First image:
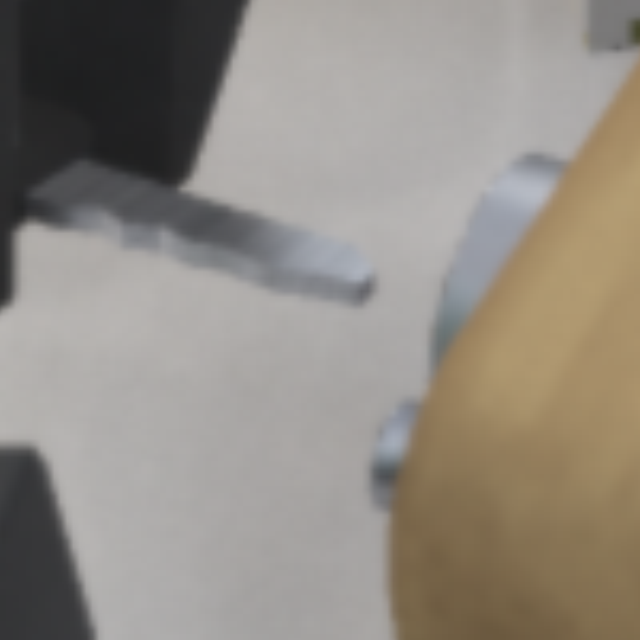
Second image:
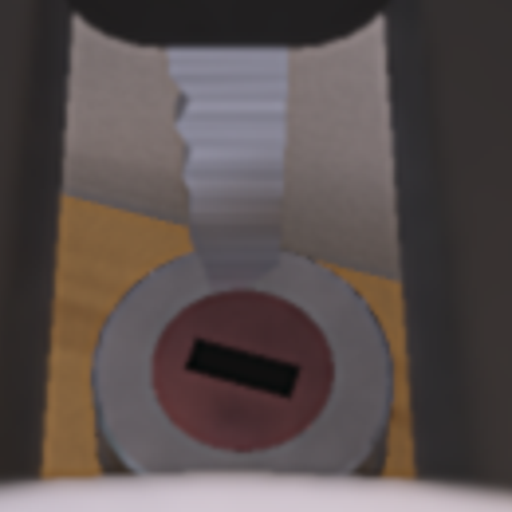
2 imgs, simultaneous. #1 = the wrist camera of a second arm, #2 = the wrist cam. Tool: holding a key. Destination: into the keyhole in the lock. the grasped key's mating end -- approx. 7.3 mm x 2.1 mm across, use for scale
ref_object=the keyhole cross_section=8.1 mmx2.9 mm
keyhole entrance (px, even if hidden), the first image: (493, 300)
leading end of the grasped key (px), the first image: (366, 289)
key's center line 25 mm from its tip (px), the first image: (68, 194)
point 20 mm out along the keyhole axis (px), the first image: (246, 225)
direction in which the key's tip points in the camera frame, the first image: [0.93, 0.30, -0.22]
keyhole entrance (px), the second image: (242, 368)
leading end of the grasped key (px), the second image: (226, 276)
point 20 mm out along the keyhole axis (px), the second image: (244, 203)
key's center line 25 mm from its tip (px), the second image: (227, 44)
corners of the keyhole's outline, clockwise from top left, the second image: (195, 337), (301, 366), (290, 400), (183, 370)
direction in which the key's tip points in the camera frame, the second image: [0.00, 0.72, 0.70]
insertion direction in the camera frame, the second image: [0.00, 0.72, 0.69]
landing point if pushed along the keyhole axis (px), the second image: (226, 350)
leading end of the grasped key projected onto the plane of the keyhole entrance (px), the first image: (484, 325)
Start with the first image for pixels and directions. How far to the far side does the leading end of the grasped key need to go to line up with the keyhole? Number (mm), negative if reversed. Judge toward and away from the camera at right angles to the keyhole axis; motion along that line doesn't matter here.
0.3
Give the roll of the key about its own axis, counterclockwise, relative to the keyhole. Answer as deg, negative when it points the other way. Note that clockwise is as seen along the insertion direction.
17
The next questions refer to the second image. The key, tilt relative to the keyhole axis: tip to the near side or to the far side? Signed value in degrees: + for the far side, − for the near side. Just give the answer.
1
